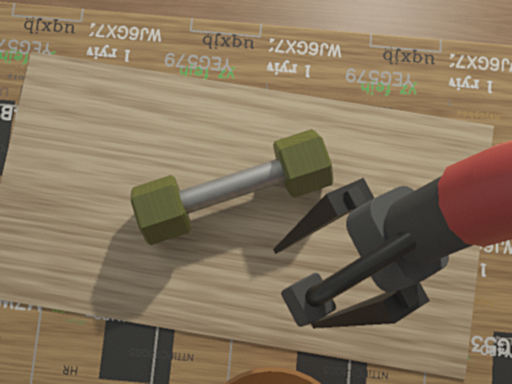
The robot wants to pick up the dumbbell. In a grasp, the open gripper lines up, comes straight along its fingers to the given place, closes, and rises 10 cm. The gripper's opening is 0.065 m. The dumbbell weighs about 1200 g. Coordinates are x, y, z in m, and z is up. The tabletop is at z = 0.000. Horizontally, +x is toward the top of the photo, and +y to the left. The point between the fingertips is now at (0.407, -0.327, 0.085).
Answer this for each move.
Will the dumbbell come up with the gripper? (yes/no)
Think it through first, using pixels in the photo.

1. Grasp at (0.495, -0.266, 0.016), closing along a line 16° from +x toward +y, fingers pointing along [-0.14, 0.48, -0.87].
Open fingertips: (219, 165) and (237, 228)
Their height above the table: 0.016 m
Way in: clear.
The fingers overlap it by 0.027 m from their tips.
Width at the pads: 0.023 m
Once gripped, the pads press on it head-on.
Weight: about 1200 g
Center of mass: (232, 186)
The pads can hold that.
Answer: yes
